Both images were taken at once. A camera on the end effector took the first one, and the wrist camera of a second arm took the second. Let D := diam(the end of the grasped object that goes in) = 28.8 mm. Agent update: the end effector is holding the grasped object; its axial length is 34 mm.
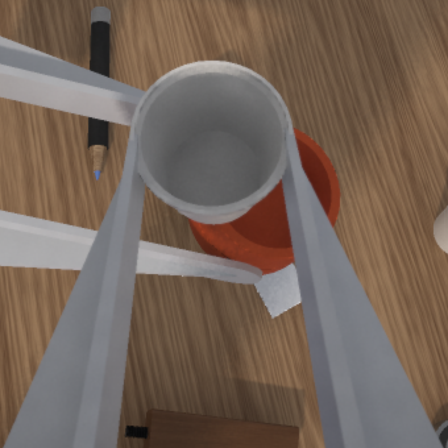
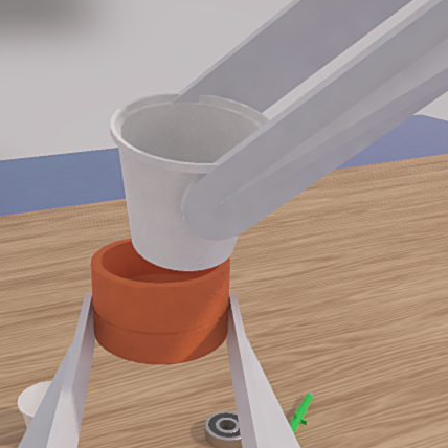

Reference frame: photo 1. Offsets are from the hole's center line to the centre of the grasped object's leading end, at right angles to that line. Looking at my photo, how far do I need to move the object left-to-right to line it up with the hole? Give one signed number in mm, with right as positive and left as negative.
+23.2 mm
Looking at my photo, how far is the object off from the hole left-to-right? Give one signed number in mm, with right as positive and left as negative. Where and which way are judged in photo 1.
-23.2 mm
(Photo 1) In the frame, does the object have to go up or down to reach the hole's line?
It has to go up in the frame.
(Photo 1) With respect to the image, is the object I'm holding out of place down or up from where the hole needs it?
down
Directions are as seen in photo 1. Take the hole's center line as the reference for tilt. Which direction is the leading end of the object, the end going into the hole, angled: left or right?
right
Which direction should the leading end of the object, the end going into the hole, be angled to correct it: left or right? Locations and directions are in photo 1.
left
